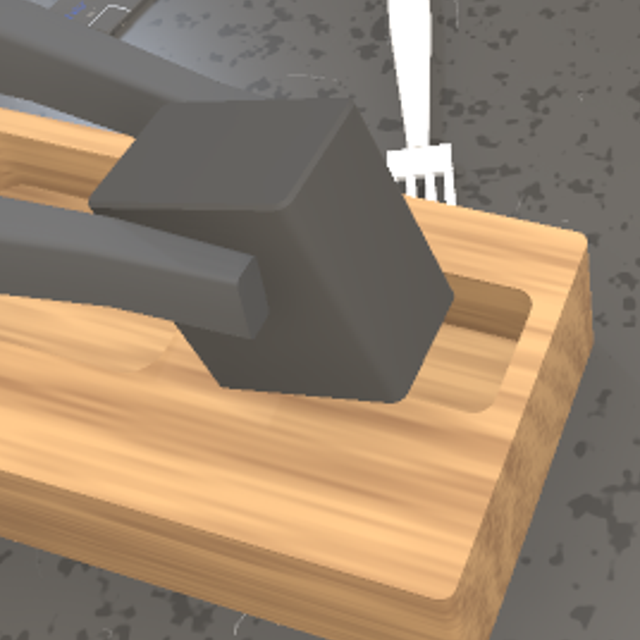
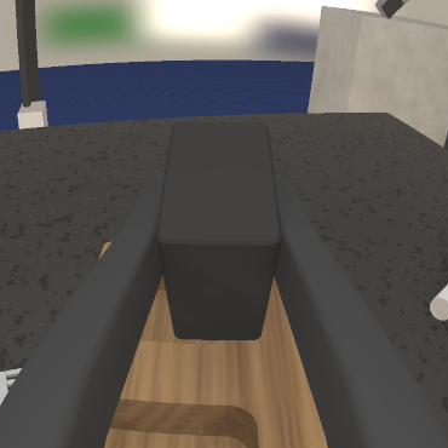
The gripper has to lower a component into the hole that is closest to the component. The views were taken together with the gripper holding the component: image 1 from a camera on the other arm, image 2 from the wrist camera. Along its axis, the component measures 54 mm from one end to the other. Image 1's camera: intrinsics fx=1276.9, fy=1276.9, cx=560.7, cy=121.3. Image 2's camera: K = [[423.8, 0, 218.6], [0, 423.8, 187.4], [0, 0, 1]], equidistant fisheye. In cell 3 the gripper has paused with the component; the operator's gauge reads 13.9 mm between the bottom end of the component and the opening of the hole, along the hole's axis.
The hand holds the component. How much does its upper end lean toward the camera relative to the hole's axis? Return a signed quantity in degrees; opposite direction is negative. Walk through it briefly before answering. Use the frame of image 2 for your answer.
If it were straight, the component would be seen about 48° from end-on
It's seen about 32° from end-on
Its upper end leans 48 - 32 = 16° toward the camera, so its bottom points away from the camera
=> 16
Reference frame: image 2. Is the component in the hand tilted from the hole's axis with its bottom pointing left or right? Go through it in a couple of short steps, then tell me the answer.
Bottom at (218,282)
50 mm back along its center line: (219,183)
If it were straight, that would be at (228,156)
The difference has a component of 9.7 px left
At about 3.53 px/mm, that's 9.7 / 3.53 = 2.7 mm
Its upper end leans asin(2.7 / 50) = 3° that way, so its bottom points right
=> Right
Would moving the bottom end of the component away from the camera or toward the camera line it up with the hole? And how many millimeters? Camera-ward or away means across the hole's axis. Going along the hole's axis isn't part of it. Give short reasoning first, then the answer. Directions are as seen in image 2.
Image 2: bottom at (218,282), hole at (177,294)
Image 1: bottom at (337,341), hole at (407,327)
Let g be the gap along the axis, d the offset away from image 2's camera, and s the offset to the right in image 2
s ≈ 15.3 mm
In image 2 it looks 4.2 mm out along the axis: 0.72 g + 0.69 d - 0.04 s = 4.2
In image 1 it looks 1.0 mm out along the axis: 0.58 g - 0.44 d - 0.68 s = 1.0
Solving: g = 13.9 mm, d = -7.6 mm
=> Away, 7.6 mm
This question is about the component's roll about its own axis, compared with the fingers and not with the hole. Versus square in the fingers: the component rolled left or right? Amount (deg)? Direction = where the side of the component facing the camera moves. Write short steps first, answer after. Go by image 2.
Across its bottom, its midline runs from (179,282) to (256,283)
Square in the fingers, that would run from (179,282) to (256,283)
So it's rolled about 0°
=> 0°
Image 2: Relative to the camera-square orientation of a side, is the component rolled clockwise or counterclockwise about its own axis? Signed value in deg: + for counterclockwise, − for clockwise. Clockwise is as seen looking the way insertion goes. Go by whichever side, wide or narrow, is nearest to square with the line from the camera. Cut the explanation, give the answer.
0
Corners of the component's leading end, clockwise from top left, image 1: (281,286), (455,295), (402,403), (220,386)
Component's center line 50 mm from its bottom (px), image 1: (229,166)
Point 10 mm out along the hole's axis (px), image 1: (401,301)
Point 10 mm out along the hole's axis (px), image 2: (177,275)
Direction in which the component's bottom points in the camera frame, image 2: [-0.01, 0.70, 0.71]
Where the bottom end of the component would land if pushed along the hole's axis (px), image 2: (216,309)
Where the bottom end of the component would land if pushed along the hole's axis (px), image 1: (349,377)
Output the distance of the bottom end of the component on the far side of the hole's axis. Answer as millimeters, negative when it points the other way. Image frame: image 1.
-8.1
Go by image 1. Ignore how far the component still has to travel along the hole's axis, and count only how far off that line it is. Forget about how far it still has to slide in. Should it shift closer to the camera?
No
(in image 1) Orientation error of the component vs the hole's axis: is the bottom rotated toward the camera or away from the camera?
Toward
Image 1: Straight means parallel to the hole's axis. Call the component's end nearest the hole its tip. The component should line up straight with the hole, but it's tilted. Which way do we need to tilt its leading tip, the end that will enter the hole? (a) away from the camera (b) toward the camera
a
